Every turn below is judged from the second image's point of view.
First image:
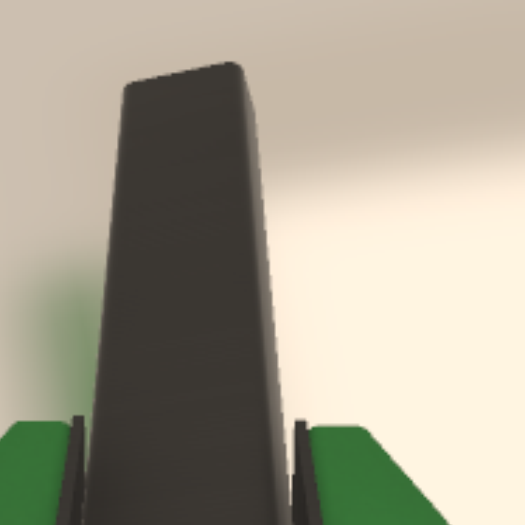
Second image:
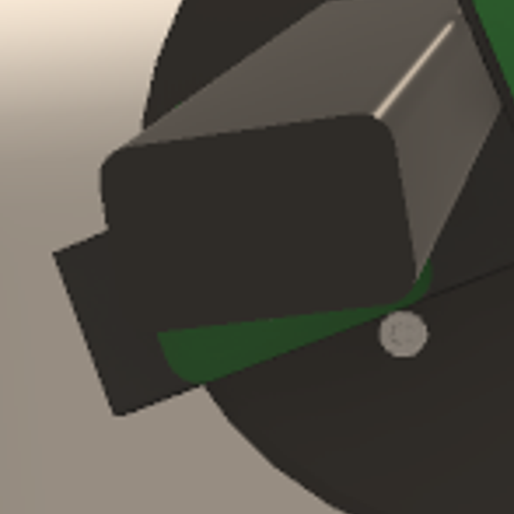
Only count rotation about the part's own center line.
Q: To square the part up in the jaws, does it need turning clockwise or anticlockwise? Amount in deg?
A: anticlockwise, 14°
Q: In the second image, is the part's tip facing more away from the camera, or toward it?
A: toward
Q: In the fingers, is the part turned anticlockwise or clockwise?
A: clockwise
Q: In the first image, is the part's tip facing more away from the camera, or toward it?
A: away
